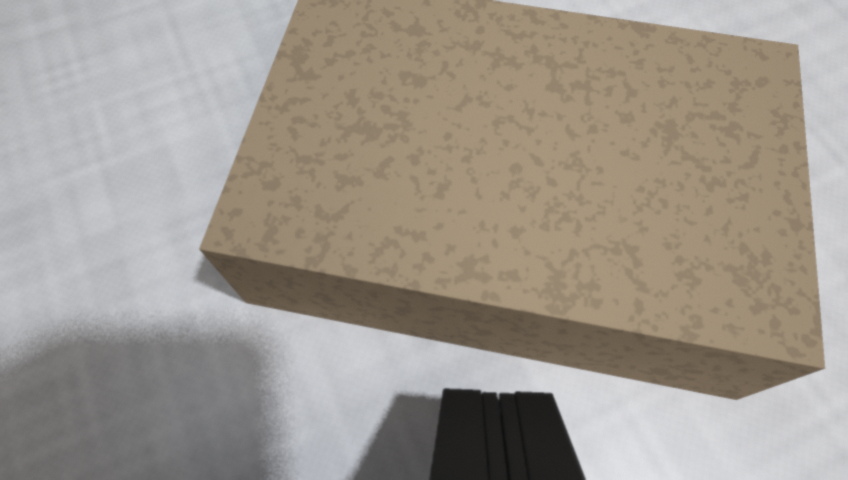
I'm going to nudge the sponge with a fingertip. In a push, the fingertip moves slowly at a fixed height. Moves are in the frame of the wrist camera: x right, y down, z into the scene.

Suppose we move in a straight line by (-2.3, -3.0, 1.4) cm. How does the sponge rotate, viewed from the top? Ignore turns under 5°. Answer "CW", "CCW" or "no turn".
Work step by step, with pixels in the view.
The push goes from (494, 427) to (357, 232).
In the view, it goes mostly up.
The center of mass is at (513, 178). Projected to the push's height, it's at (516, 165).
The push's line passes left of the center of mass.
Pushing up, left of the center of mass, turns it clockwise.
Answer: CW

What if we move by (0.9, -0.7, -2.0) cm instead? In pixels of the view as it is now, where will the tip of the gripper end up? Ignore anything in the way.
(590, 423)

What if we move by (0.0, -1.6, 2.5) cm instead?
(479, 307)

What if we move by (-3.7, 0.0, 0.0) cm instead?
(251, 427)

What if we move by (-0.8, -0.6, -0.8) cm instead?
(446, 399)
